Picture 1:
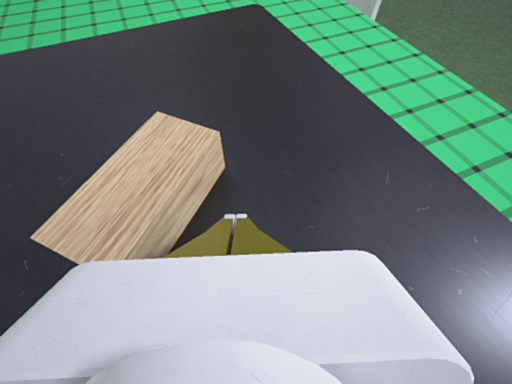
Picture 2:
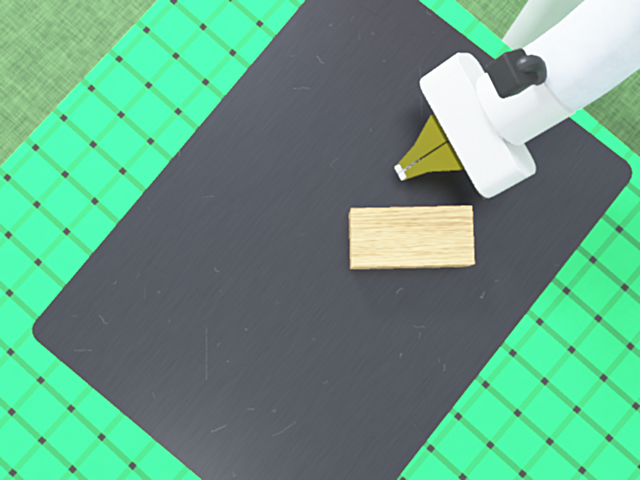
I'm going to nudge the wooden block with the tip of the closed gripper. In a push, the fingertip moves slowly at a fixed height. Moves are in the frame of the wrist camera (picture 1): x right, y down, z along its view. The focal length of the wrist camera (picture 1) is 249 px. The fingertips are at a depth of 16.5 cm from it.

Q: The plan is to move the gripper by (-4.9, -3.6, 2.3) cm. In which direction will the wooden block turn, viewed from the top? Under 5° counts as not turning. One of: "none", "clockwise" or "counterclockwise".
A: counterclockwise
